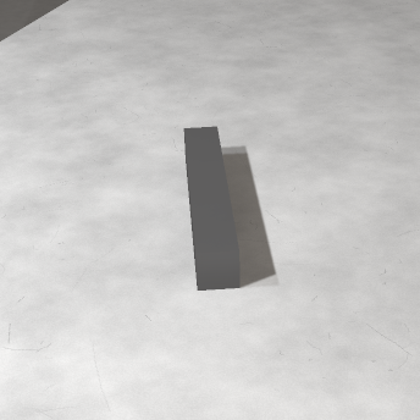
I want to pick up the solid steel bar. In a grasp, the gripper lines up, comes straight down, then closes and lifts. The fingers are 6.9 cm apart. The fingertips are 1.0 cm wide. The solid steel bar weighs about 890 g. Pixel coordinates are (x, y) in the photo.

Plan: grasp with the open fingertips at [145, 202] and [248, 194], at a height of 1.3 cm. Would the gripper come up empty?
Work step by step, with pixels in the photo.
Way in: clear.
The fingers overlap it by 1.2 cm from their tips.
Width at the pads: 2.4 cm
Once gripped, the pads press on it head-on.
Weight: about 890 g
Center of mass: [208, 198], 0.1 cm horizontally from the middle of where it's gripped
The pads can hold that.
Answer: No.
